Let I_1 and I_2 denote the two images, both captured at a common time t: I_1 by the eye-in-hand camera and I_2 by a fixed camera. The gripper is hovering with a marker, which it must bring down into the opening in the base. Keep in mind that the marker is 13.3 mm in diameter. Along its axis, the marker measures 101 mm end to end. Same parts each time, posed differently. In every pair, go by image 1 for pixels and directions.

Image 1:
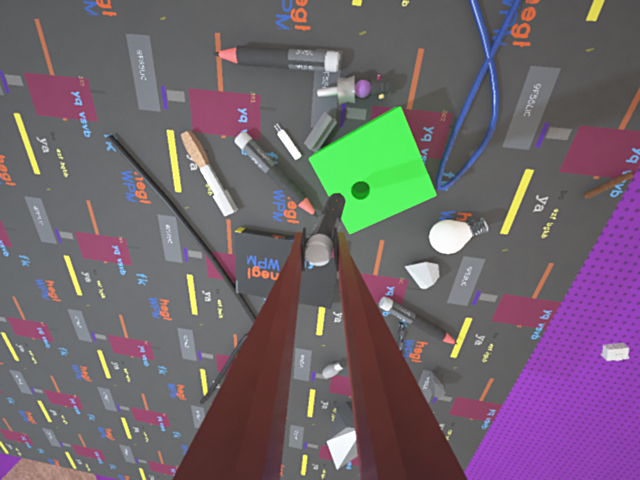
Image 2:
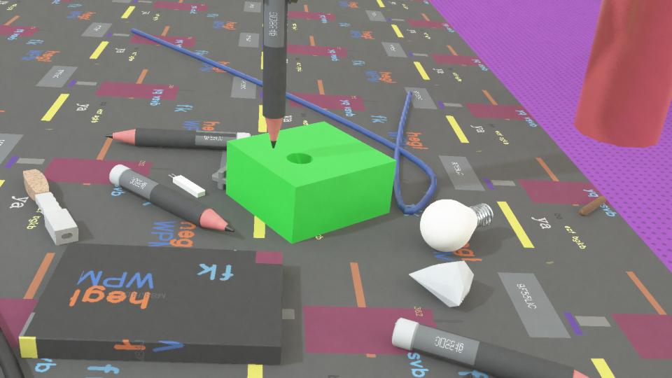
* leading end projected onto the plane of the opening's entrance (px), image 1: (340, 190)

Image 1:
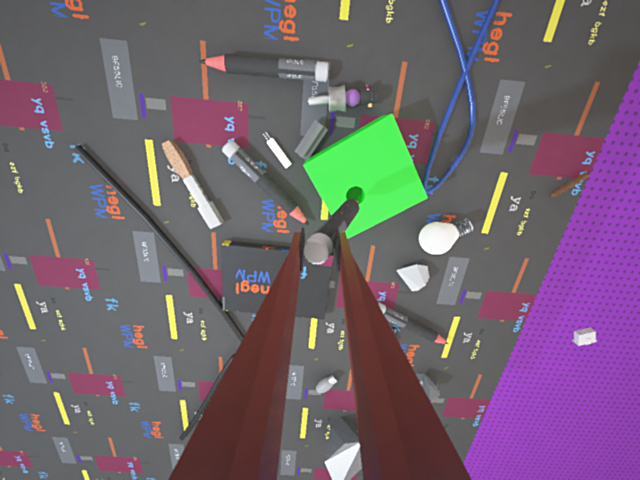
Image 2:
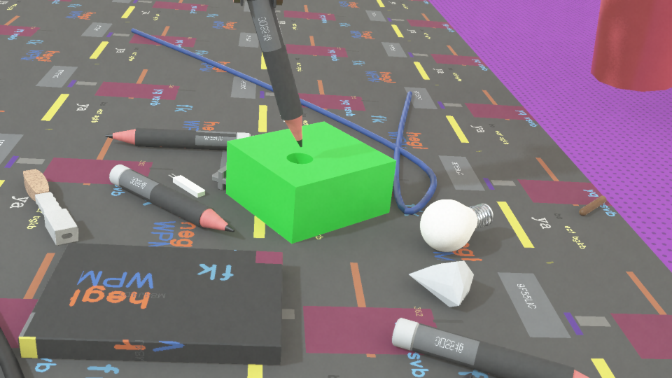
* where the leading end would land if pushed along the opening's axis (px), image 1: (355, 198)

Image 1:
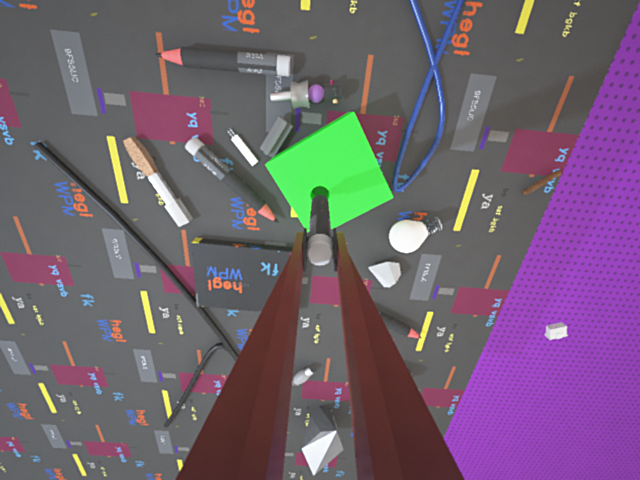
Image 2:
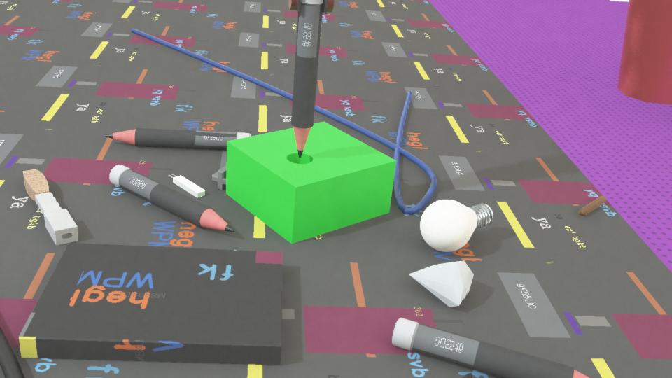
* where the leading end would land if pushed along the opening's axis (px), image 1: (319, 195)

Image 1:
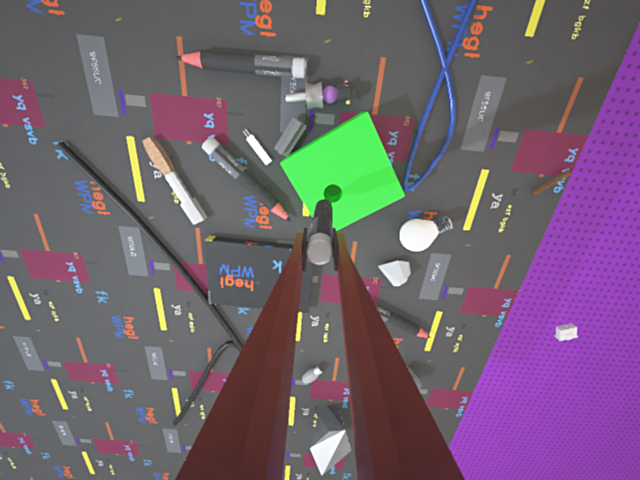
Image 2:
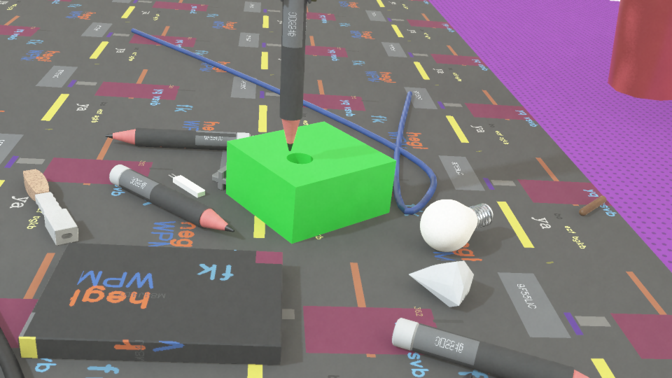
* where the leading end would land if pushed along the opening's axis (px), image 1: (324, 198)
